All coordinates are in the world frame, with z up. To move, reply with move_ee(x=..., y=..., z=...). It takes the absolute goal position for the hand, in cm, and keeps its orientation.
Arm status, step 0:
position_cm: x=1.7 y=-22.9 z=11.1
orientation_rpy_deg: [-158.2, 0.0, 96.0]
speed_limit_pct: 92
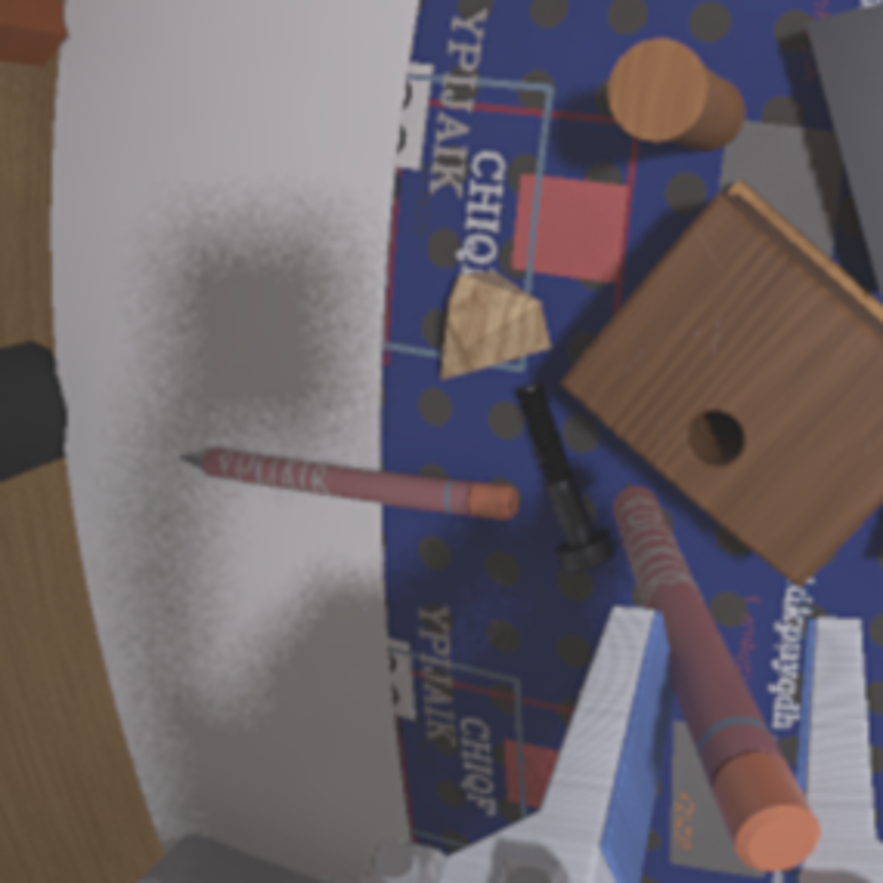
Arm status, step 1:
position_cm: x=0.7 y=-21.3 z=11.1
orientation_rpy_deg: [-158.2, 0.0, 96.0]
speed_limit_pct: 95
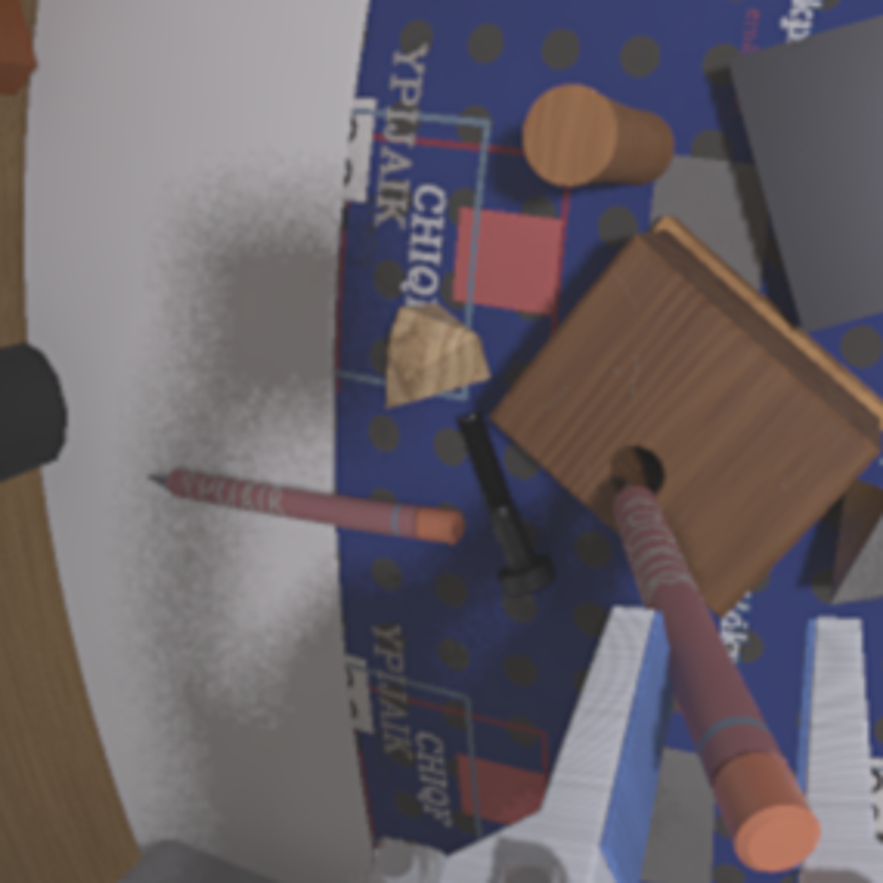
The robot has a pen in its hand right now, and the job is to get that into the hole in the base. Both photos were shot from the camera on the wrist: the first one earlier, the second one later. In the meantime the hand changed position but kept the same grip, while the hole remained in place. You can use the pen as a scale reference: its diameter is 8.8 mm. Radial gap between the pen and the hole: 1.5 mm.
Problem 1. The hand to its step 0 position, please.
move_ee(x=1.7, y=-22.9, z=11.1)
